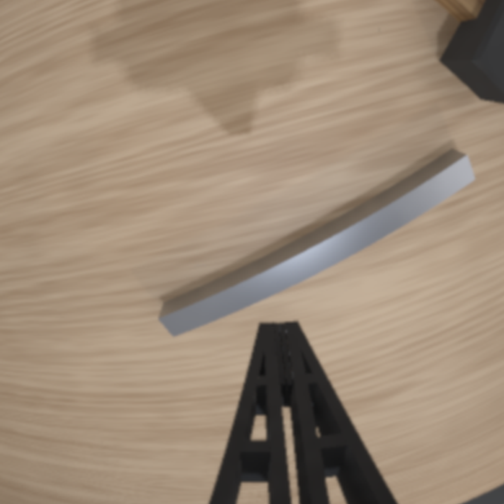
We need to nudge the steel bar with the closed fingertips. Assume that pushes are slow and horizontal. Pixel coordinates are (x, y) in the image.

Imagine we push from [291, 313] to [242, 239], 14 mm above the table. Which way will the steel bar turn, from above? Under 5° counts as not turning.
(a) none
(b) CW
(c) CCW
b
